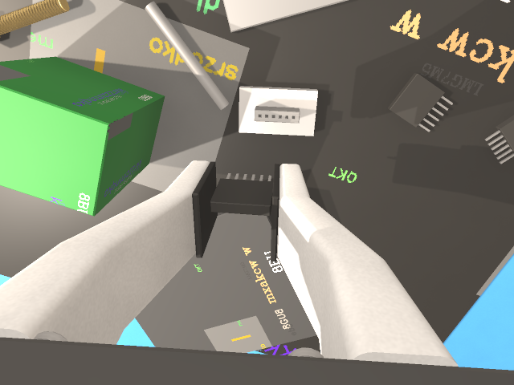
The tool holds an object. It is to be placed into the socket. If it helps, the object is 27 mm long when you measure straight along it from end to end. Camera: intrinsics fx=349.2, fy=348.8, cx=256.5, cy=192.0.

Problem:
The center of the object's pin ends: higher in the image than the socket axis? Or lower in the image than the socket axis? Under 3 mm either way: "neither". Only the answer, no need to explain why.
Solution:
Lower
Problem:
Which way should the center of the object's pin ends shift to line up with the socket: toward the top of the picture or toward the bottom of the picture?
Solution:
Up
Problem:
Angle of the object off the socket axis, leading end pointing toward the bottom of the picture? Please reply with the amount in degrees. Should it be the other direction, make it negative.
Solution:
-6
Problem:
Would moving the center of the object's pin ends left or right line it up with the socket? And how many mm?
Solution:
10.7 mm right
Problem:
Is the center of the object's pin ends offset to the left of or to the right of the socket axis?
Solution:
Left
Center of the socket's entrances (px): x=276, y=116
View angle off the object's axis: 28°
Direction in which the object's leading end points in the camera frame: [0.11, -0.50, 0.86]
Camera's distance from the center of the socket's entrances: 18.6 cm
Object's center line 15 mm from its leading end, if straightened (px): x=246, y=189
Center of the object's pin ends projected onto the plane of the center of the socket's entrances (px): x=256, y=146
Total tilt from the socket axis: 7°
